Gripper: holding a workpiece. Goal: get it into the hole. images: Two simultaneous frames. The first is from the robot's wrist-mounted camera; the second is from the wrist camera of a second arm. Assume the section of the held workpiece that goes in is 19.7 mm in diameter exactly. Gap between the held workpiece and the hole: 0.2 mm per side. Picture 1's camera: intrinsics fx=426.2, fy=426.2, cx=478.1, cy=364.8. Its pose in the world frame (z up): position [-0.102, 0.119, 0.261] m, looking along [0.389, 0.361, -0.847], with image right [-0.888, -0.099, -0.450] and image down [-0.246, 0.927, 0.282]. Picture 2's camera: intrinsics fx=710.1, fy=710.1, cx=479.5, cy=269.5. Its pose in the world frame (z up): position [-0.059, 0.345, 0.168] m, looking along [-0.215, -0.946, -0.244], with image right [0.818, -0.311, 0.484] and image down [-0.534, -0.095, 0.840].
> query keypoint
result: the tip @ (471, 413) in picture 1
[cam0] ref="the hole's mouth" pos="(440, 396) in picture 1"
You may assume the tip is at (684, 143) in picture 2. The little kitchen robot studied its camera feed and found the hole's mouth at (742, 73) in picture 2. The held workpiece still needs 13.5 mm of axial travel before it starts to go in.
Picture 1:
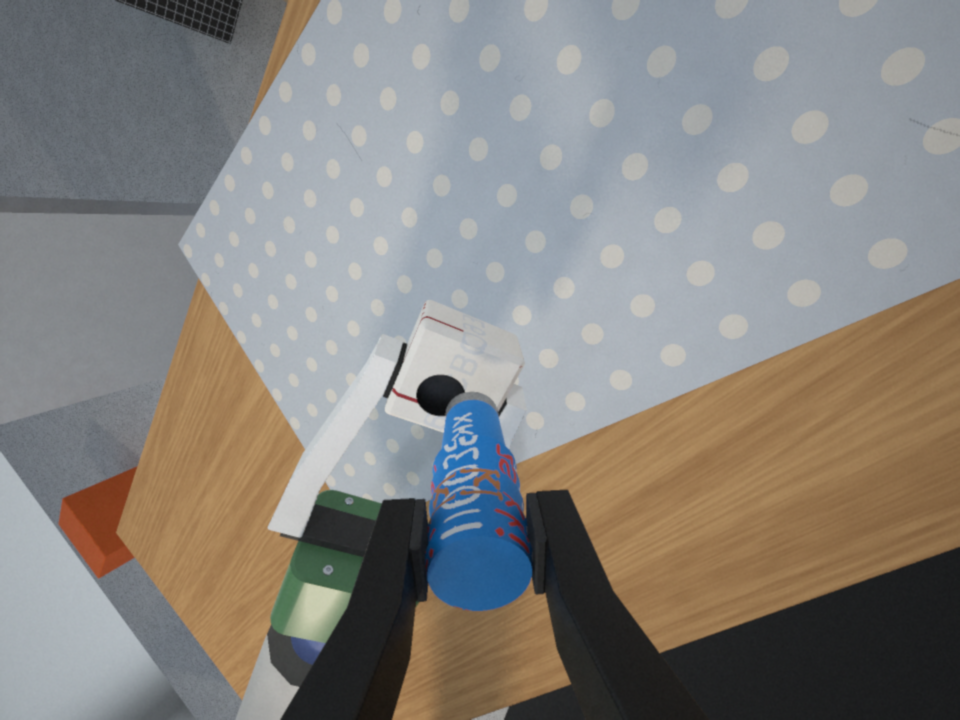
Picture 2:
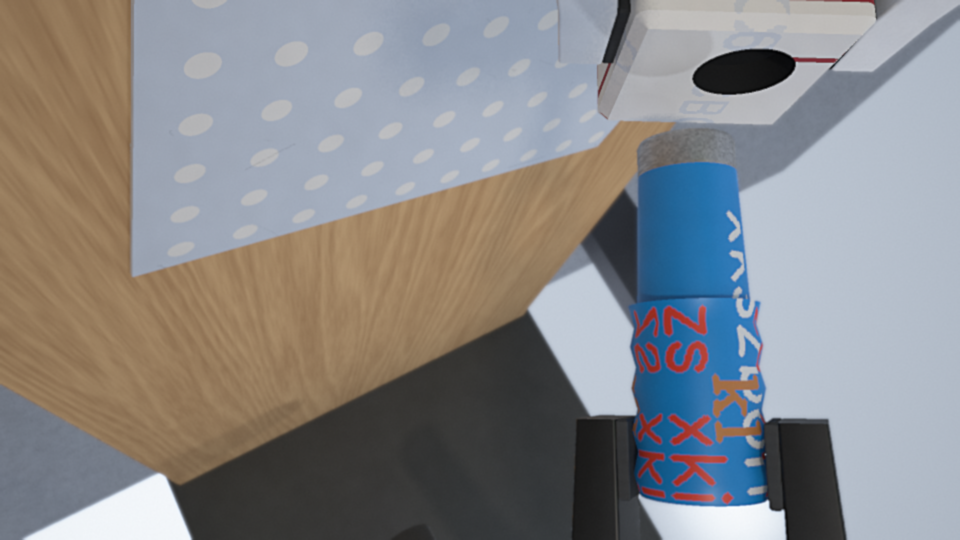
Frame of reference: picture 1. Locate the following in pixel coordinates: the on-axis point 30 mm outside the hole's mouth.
(437, 442)

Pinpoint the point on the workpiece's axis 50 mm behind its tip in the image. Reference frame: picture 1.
(476, 508)

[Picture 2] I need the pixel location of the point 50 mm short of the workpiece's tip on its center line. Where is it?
(696, 386)

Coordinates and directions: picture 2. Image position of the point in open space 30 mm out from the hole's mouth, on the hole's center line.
(750, 213)

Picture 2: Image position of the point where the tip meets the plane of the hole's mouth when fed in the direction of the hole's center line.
(682, 83)

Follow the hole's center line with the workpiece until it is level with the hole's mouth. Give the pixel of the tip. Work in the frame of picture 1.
(470, 394)

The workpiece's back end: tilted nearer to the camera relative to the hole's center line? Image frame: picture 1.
Yes

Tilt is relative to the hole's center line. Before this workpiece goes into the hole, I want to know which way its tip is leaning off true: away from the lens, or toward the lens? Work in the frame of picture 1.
Away from the lens

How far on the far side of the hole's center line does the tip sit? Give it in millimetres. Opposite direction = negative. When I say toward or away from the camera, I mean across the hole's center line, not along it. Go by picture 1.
-0.7

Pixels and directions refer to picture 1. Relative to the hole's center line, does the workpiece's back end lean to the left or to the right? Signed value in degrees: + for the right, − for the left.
0

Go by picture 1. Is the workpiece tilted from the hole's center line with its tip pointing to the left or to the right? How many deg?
0°

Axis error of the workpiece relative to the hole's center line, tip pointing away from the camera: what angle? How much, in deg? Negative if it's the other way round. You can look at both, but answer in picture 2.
-4
